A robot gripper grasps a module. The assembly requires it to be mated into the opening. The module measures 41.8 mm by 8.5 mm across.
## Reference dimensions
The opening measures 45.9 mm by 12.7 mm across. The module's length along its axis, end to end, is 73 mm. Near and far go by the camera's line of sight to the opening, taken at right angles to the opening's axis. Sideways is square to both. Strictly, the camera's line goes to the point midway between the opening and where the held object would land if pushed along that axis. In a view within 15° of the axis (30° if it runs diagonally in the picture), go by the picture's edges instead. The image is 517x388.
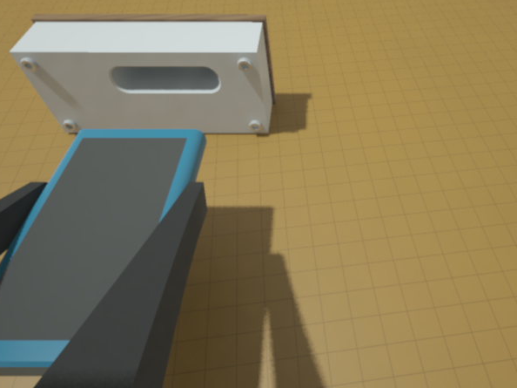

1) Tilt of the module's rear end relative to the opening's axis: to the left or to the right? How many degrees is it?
1 degree left
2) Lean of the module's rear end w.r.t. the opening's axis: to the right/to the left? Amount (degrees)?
1 degree left
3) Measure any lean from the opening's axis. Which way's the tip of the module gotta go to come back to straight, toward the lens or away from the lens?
Toward
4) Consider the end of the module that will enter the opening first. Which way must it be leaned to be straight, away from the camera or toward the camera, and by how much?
Toward the camera, 2°
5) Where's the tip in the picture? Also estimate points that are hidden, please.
(144, 136)
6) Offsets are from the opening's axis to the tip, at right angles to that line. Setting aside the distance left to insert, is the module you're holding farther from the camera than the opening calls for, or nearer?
Nearer
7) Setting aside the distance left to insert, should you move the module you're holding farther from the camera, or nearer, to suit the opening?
Farther
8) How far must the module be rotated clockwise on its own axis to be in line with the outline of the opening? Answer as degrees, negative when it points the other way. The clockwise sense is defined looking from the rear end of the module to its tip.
0
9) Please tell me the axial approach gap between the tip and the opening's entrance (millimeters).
46.2
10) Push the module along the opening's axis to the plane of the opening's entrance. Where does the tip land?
(177, 56)
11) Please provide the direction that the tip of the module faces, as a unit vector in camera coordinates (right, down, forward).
[0.00, -0.75, 0.67]
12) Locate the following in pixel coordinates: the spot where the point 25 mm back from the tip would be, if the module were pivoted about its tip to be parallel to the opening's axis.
(119, 197)
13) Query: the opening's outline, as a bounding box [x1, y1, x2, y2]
[111, 67, 218, 91]
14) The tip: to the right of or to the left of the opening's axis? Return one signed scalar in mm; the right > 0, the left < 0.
0.7
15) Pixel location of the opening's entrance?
(165, 80)
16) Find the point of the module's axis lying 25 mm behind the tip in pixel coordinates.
(118, 195)
